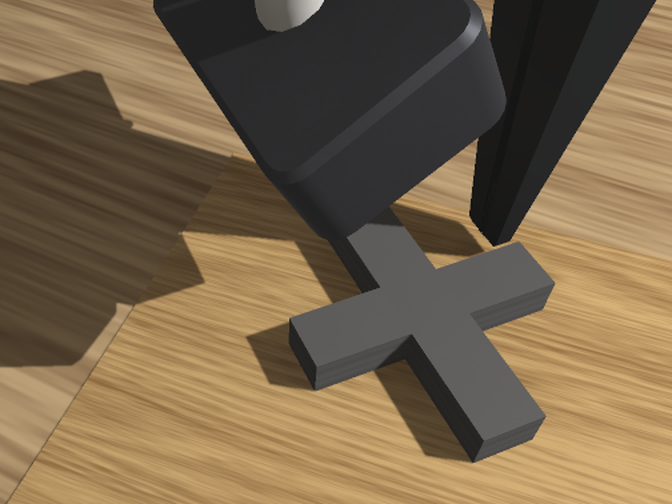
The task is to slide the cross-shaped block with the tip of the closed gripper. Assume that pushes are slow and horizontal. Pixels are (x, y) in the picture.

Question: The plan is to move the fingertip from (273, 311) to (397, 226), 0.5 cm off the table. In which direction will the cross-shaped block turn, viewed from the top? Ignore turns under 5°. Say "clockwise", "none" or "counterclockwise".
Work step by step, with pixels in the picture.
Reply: In the picture, it goes mostly right.
The center of mass is at (420, 313).
The push's line passes above the center of mass.
Pushing right, above the center of mass, turns it clockwise.
Answer: clockwise
